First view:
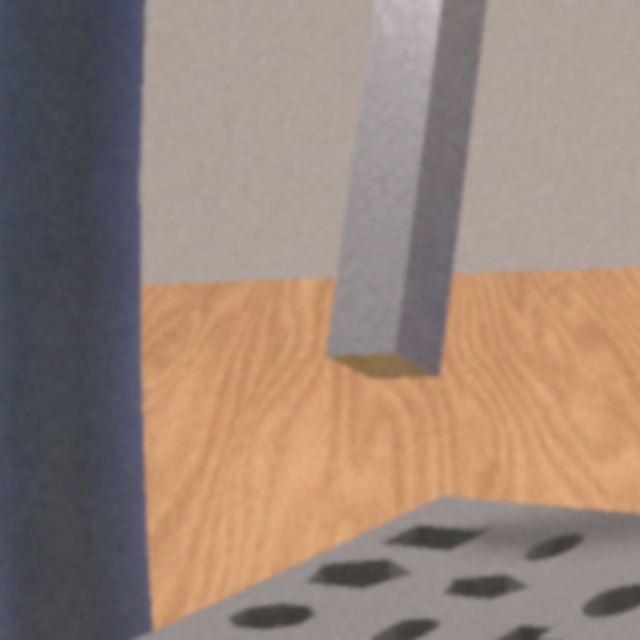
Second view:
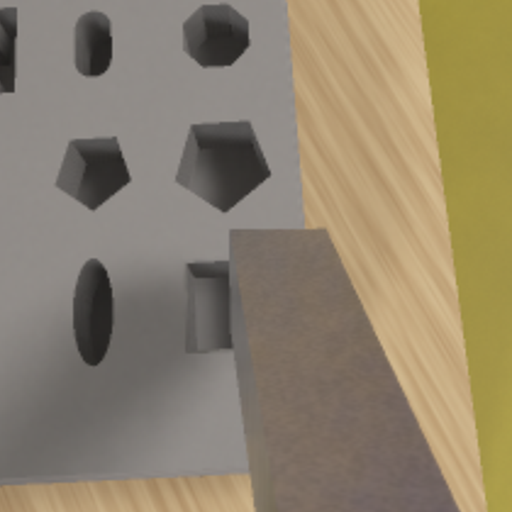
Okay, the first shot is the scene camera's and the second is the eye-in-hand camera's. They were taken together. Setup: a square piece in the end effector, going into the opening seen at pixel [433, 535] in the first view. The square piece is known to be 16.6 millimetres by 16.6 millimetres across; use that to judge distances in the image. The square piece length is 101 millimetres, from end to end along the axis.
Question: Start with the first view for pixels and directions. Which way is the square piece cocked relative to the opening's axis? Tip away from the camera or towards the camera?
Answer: towards

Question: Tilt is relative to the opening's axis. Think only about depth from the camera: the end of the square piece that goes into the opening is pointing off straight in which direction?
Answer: Toward the camera

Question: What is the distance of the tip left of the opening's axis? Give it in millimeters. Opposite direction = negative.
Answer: 8.5

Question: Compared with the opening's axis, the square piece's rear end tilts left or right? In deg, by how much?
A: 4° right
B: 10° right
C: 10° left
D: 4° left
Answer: B

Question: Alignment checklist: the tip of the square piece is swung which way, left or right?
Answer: left

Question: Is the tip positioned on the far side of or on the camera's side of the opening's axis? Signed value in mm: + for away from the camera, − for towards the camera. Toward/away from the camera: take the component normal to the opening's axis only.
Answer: 6.0

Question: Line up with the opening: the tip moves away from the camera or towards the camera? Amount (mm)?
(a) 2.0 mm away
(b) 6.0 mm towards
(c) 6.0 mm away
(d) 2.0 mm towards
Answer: b

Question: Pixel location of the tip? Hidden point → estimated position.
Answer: [382, 366]

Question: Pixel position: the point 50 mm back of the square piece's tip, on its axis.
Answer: [413, 137]

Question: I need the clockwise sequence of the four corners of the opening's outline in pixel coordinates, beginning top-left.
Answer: [376, 542], [419, 521], [490, 528], [449, 549]

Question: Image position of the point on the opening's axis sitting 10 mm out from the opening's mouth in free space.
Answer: [431, 488]

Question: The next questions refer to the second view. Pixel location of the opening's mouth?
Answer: [229, 303]

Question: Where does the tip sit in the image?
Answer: [278, 277]

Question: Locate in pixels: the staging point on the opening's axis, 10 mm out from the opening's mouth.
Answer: [226, 296]

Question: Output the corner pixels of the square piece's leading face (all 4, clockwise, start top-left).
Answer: [229, 229], [326, 228], [326, 324], [230, 326]

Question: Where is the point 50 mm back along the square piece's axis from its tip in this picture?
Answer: [314, 405]

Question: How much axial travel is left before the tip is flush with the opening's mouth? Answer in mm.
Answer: 34.5 mm

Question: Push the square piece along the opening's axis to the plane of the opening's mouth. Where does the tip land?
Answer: [281, 304]

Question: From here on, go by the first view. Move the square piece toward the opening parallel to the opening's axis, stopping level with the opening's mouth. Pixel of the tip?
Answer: [391, 530]

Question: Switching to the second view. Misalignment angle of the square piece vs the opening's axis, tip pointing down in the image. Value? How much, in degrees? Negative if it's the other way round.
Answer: -27

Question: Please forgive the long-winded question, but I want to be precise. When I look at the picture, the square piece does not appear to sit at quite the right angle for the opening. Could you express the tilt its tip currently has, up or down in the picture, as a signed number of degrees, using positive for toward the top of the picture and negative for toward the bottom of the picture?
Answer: +27°
